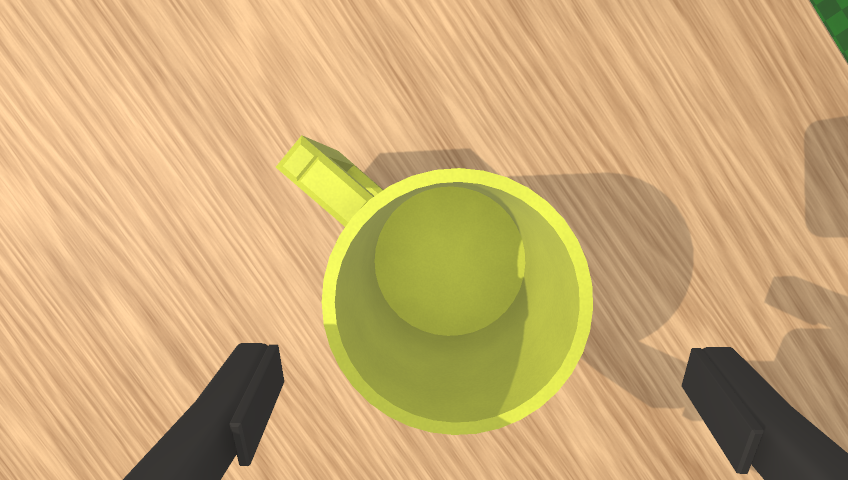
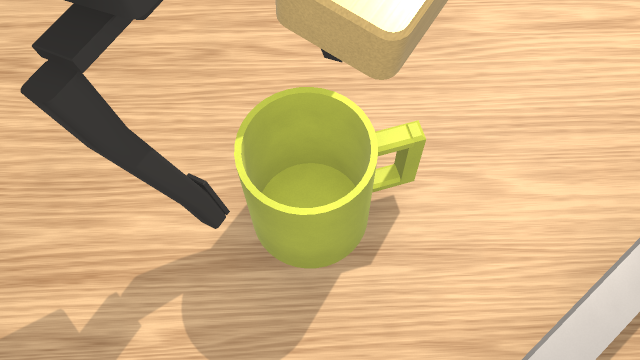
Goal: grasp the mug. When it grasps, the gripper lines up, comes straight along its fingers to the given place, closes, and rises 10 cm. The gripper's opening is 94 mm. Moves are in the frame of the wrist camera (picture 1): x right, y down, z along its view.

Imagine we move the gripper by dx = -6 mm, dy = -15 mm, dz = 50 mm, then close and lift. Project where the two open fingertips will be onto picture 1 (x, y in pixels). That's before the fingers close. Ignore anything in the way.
(307, 281) and (589, 283)

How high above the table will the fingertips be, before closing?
52 mm

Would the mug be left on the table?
No
